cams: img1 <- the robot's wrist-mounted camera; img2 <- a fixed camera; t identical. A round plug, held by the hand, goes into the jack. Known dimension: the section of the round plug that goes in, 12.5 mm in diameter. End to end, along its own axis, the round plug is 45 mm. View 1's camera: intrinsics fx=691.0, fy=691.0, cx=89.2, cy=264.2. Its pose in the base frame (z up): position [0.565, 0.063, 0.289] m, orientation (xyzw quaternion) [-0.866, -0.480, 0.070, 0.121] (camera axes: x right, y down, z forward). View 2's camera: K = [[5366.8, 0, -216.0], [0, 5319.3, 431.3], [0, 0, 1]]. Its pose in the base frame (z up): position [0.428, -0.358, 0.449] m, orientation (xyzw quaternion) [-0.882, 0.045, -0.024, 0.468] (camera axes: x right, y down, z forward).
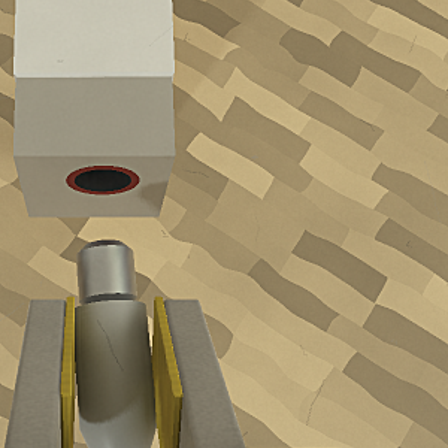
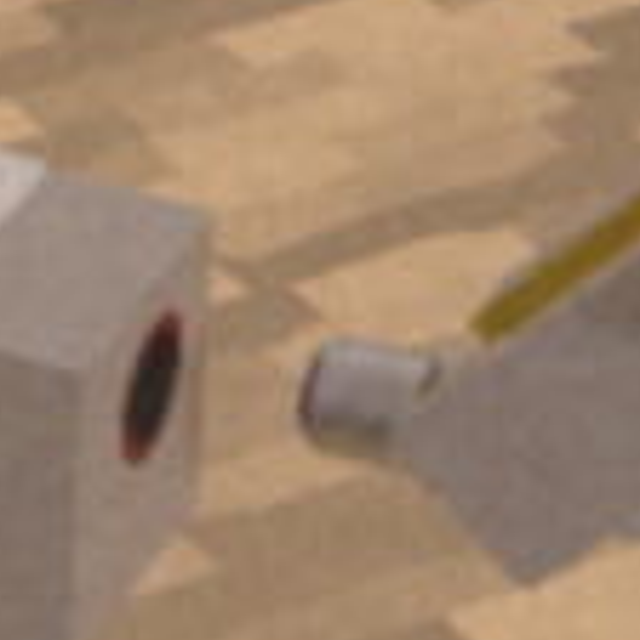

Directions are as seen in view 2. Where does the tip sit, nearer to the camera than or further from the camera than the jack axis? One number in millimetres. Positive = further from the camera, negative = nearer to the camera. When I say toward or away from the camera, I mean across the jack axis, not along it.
-2.7

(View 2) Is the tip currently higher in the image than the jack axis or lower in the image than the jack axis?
higher

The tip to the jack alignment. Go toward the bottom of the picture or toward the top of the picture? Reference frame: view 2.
down

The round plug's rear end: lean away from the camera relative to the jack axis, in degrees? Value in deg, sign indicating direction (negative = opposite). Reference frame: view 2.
3.3
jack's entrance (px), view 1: (102, 180)
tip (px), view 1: (103, 245)
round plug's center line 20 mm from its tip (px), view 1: (111, 336)
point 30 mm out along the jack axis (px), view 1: (103, 308)
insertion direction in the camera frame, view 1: [0.00, -0.96, 0.28]
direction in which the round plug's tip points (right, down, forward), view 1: [-0.07, -0.96, 0.28]
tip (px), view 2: (310, 390)
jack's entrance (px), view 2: (151, 388)
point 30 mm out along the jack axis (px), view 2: (424, 460)
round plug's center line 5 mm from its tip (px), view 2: (357, 400)
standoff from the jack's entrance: 17.3 mm
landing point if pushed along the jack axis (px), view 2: (154, 349)
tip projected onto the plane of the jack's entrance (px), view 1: (103, 172)

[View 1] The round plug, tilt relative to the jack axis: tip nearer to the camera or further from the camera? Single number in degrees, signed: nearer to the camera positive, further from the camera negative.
0.0

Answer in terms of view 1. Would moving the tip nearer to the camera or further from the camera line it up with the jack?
further

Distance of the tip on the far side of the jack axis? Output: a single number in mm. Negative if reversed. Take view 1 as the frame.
-4.7
